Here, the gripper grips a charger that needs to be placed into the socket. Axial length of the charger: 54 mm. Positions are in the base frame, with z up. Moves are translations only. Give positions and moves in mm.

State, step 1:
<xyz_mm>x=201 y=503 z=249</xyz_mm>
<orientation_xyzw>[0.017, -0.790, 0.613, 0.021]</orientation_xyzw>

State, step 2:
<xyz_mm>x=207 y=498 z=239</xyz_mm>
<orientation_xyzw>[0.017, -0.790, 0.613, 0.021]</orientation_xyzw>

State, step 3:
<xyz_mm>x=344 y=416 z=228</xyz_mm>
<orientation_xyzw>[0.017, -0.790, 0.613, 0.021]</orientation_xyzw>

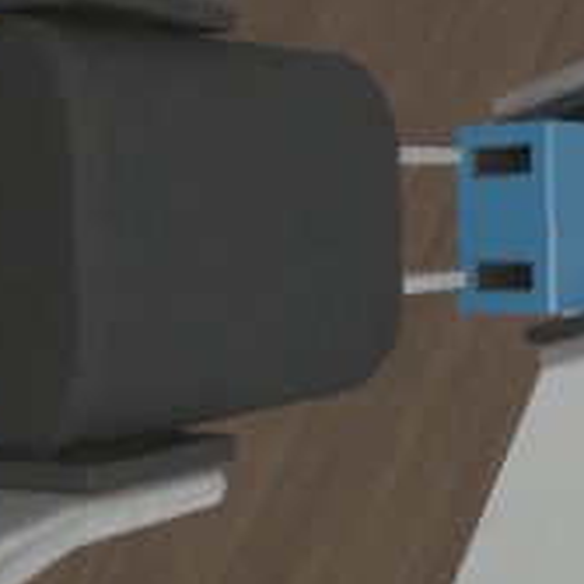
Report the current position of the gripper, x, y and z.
x=344 y=416 z=228
